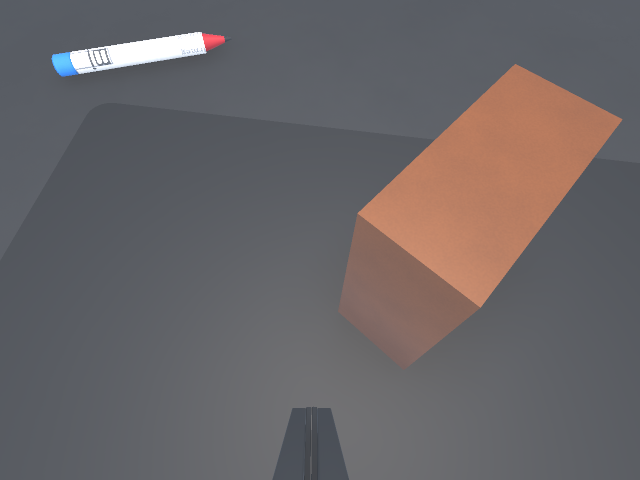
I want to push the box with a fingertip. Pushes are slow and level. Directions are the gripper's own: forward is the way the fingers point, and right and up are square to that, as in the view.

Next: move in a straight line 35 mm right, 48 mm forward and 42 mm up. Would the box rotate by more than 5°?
Yes
